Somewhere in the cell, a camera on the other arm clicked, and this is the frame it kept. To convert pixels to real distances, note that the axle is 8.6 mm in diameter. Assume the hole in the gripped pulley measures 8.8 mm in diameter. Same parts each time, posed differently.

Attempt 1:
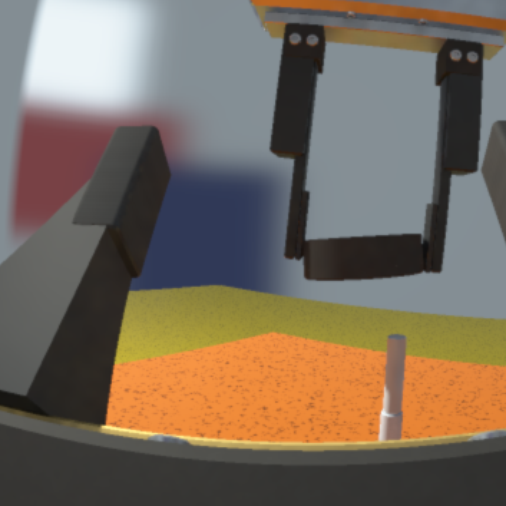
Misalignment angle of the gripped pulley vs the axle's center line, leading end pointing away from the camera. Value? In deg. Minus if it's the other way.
-3
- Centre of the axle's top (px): (397, 336)
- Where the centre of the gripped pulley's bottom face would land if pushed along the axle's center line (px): (361, 328)

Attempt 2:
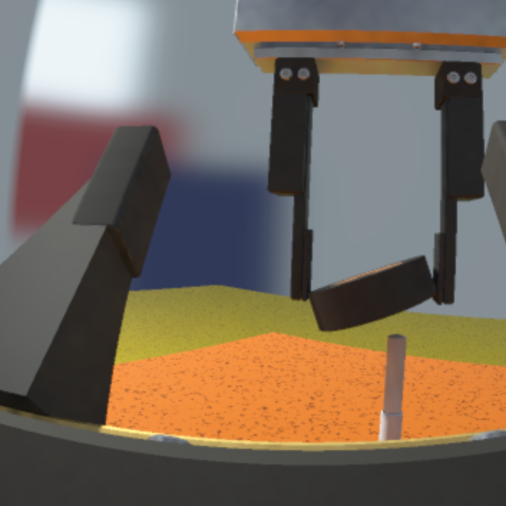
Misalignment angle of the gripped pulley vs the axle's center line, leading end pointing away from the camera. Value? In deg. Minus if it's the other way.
-2
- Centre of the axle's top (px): (397, 336)
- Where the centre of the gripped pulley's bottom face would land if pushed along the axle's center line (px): (377, 332)

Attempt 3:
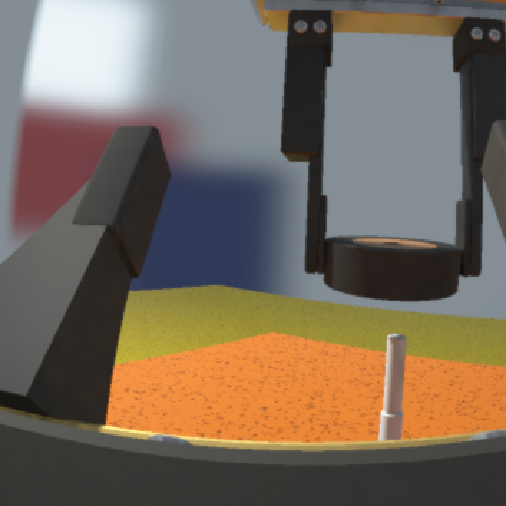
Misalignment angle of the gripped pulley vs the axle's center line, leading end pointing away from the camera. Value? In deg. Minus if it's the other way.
4
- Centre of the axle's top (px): (397, 336)
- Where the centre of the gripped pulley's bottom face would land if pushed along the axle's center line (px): (387, 341)
